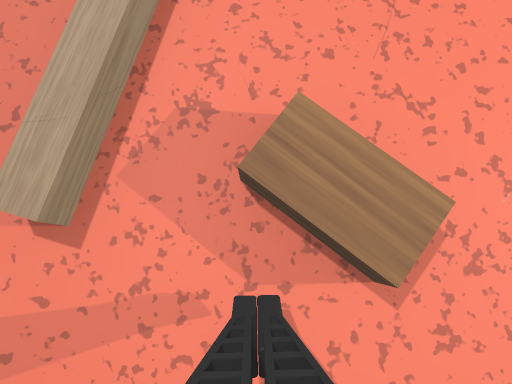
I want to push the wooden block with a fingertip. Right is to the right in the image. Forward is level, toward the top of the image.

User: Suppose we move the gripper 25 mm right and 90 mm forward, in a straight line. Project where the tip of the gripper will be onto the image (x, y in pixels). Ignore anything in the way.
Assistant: [313, 93]

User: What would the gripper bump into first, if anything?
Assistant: The wooden block
